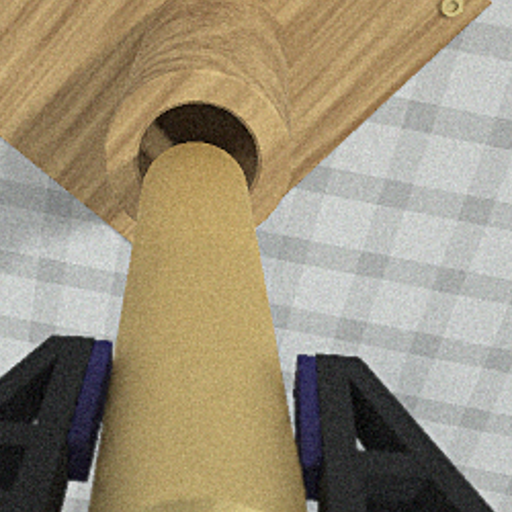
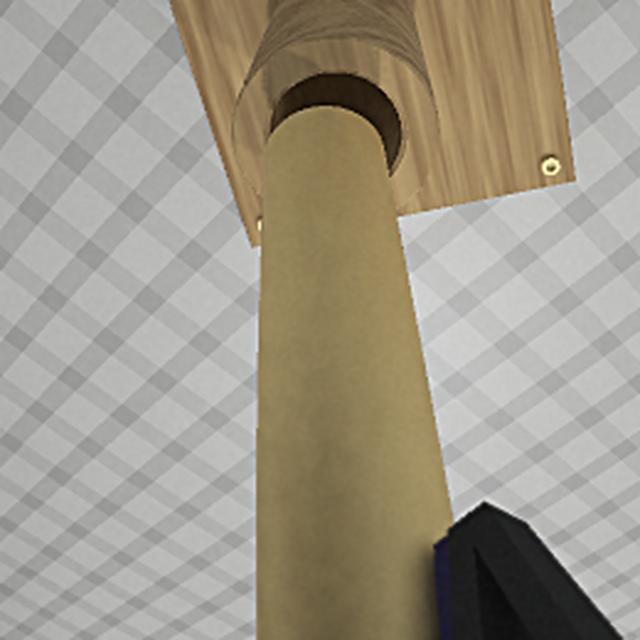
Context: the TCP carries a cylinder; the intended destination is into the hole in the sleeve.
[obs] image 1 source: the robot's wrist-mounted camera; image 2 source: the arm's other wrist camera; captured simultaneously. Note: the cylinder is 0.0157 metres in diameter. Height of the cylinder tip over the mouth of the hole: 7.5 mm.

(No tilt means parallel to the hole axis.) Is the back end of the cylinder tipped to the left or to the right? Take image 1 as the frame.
right

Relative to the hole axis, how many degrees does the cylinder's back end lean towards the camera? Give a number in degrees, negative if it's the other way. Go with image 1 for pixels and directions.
9

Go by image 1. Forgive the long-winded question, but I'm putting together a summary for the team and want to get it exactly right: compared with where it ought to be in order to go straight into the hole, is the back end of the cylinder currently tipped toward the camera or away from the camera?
Toward

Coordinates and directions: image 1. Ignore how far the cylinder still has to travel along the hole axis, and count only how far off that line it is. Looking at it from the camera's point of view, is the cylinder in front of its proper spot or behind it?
behind

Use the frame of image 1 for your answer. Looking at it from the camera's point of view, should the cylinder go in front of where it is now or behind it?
front
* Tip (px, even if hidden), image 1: x=194, y=191
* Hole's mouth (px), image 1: x=197, y=162
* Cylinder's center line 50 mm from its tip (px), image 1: x=195, y=330
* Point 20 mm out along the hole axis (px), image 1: x=188, y=219
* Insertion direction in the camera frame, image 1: [0.09, -0.50, 0.86]
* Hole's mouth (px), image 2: x=335, y=137
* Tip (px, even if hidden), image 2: x=323, y=153
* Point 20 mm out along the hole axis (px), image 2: x=330, y=201
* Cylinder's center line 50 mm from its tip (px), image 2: x=349, y=460
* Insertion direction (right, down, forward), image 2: [-0.01, -0.52, 0.85]
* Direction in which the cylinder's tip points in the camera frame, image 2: [-0.08, -0.63, 0.77]
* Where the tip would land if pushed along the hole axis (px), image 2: x=326, y=132
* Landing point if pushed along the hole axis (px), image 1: x=197, y=171

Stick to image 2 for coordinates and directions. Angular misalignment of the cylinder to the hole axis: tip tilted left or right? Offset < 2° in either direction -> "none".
Left

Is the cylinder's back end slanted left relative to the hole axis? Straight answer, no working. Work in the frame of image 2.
No
